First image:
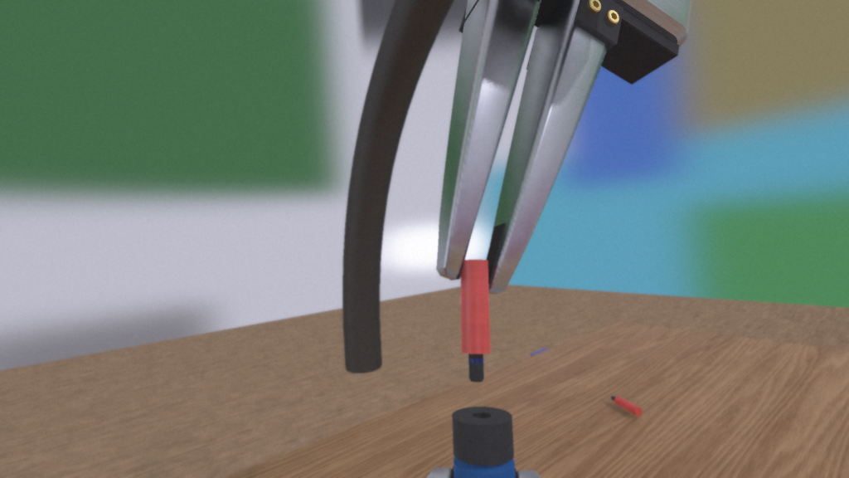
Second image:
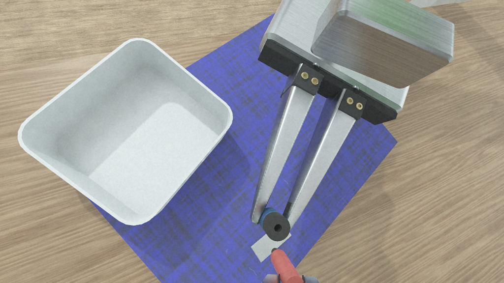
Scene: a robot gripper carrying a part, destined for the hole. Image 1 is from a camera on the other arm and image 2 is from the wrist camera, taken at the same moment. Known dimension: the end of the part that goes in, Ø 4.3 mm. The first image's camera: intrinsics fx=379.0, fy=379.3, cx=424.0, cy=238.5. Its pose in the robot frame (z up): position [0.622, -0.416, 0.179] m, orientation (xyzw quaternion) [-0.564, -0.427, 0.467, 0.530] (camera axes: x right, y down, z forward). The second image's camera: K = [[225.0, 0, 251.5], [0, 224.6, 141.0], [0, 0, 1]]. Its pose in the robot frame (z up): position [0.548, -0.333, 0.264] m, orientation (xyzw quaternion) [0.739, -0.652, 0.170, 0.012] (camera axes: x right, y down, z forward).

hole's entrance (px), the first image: (481, 415)
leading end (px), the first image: (476, 381)
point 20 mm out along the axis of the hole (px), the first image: (478, 333)
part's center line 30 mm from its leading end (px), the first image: (474, 274)
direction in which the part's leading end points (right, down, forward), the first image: [0.00, 0.98, -0.18]
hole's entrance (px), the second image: (278, 228)
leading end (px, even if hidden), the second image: (274, 251)
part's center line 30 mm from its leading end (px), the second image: (291, 280)
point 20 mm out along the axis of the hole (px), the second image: (289, 240)
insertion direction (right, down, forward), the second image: [-0.17, 0.08, 0.98]
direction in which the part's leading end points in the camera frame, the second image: [-0.14, 0.06, 0.99]
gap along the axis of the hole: 5.8 mm
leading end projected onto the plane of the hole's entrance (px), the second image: (271, 247)
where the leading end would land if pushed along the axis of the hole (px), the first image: (477, 402)
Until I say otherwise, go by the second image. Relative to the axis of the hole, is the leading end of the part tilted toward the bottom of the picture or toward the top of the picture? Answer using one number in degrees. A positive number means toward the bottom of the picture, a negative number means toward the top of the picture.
-1.1
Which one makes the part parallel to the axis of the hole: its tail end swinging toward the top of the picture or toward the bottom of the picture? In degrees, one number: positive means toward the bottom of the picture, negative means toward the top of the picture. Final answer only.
-1.1
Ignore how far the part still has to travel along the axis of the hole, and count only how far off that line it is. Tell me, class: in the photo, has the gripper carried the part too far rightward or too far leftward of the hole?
It has carried it too far leftward.
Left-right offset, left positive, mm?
3.9 mm
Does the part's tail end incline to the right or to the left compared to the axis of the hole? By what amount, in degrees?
left, 1.8°
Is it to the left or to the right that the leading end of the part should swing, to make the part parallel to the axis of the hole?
left
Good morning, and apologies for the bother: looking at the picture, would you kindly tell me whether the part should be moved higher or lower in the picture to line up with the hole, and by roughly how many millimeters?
Higher, by 10.4 mm
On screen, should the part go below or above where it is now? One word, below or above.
above
